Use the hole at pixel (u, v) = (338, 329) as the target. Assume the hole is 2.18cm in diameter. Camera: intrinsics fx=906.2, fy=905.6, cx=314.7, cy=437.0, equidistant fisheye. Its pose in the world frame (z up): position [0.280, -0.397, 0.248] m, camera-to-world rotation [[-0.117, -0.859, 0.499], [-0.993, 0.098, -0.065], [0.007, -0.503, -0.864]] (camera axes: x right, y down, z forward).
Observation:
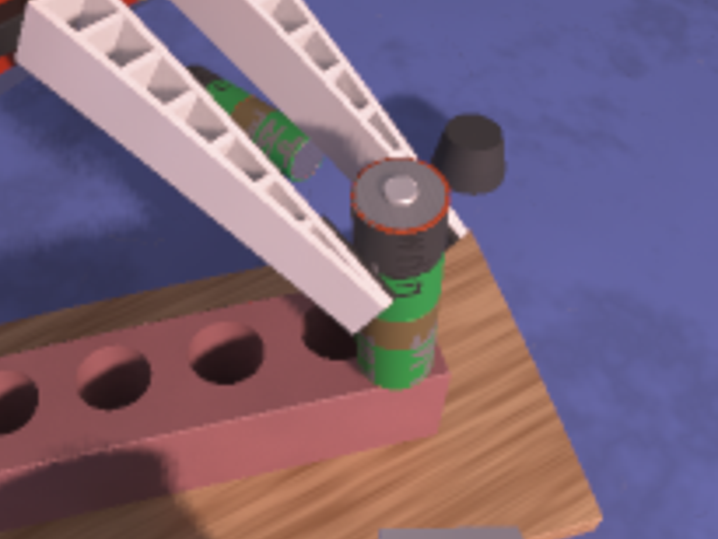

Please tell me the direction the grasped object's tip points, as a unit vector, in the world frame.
[0.10, -0.08, -0.99]
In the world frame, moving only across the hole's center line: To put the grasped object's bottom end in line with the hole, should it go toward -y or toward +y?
+y
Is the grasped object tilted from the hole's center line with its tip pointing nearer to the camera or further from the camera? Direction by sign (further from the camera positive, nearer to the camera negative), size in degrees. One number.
6
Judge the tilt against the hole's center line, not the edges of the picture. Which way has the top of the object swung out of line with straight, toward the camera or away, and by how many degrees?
Toward the camera, 6°
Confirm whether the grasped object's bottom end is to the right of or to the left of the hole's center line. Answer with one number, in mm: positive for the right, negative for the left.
16.5
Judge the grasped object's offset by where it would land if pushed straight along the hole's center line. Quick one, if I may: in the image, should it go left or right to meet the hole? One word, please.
left
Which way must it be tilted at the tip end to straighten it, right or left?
left
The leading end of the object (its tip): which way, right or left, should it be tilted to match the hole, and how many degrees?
Left, 3°
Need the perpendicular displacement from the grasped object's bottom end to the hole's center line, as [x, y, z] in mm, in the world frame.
[13.8, 13.8, 0.0]
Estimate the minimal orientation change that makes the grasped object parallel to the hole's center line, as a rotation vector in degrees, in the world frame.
[5, 6, 0]
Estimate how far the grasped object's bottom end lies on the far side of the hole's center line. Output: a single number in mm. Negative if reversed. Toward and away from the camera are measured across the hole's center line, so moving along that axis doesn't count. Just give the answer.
-10.4
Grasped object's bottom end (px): x=395, y=356
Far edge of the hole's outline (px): x=341, y=299
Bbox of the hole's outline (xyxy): [300, 299, 376, 360]
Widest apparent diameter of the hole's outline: 77 px
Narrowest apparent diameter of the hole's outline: 61 px
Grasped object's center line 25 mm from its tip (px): x=396, y=307
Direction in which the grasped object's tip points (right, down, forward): [0.06, 0.41, 0.91]
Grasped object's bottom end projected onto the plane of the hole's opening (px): x=394, y=364
